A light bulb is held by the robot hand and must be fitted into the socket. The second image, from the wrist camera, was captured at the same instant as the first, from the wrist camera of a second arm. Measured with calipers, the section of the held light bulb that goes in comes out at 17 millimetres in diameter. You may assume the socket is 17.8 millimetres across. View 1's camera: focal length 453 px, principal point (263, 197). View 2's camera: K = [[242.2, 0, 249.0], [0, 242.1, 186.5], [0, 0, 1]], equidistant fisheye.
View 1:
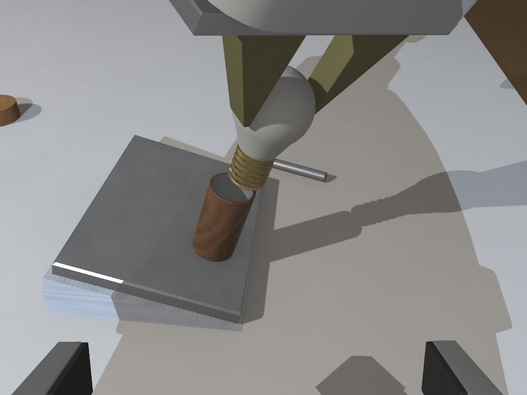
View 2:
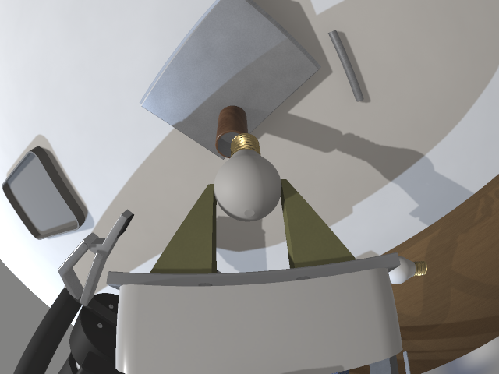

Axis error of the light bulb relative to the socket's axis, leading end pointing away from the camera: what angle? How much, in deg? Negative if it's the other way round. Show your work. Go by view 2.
If it were straight, the light bulb would be seen about 33° from end-on
It's seen about 34° from end-on
Its tail end leans 34 - 33 = 1° away from the camera, so its leading end points towards the camera
Final answer: -1

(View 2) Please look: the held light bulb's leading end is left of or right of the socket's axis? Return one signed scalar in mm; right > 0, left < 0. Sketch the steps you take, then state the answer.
Leading end at (244, 144), socket at (232, 145)
Gap along the axis ≈ 2.0 mm
Pushed straight in, it lands at (244, 142)
Its miss has a component of 12.7 px right
Scale that way ≈ 1.68 px/mm
Offset = 12.7 / 1.68 = 7.6 mm
Final answer: 7.6

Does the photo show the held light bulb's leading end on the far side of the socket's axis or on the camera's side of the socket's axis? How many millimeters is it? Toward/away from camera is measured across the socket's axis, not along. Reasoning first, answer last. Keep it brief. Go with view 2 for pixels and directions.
View 2: leading end at (244, 144), socket at (232, 145)
View 1: leading end at (246, 178), socket at (233, 187)
Let g be the gap along the axis, d the offset away from view 2's camera, and s the offset to the right in view 2
s ≈ 7.6 mm
In view 2 it looks -0.5 mm out along the axis: 0.54 g + 0.84 d - 0.04 s = -0.5
In view 1 it looks 5.5 mm out along the axis: 0.79 g - 0.43 d + 0.43 s = 5.5
Solving: g = 2.0 mm, d = -1.5 mm
Final answer: camera's side, 1.5 mm
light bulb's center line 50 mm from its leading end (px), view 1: (285, 75)
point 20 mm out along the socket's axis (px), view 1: (245, 149)
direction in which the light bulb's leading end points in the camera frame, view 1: [-0.30, 0.73, 0.62]
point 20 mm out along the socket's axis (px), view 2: (231, 165)
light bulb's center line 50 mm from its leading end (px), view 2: (249, 209)
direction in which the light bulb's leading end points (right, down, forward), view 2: [-0.05, -0.69, 0.72]
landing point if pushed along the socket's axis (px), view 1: (245, 182)

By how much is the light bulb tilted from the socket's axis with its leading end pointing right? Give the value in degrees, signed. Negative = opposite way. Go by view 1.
-1

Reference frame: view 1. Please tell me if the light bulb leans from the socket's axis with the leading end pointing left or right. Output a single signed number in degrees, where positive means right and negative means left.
-1
